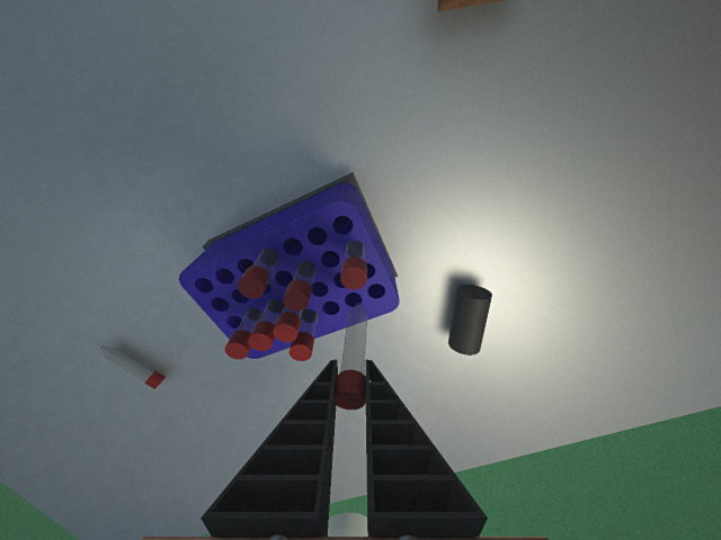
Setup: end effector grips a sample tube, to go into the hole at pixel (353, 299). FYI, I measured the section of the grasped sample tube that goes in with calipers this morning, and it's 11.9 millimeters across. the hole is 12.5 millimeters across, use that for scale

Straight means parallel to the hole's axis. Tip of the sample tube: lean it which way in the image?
Left
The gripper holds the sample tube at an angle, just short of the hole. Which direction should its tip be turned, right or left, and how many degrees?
Left, 3 degrees
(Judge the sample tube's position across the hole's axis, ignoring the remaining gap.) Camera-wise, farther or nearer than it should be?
Nearer
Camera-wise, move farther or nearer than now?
Farther
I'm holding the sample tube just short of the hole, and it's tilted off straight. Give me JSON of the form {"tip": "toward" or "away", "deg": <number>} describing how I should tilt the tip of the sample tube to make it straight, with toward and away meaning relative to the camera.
{"tip": "away", "deg": 5}
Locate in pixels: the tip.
(358, 304)
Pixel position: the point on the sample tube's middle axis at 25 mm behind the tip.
(356, 334)
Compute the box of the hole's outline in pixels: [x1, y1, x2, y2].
[344, 292, 362, 307]
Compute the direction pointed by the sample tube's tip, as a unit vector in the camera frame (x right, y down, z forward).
[0.06, -0.57, 0.82]
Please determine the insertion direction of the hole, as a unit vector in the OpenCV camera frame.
[0.00, -0.49, 0.87]
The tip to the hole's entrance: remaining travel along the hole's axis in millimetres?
18.2 mm
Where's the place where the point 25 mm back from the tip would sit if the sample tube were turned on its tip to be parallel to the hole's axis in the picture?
(358, 331)
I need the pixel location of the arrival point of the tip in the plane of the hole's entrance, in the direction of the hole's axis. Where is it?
(358, 289)
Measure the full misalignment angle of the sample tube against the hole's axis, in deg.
6
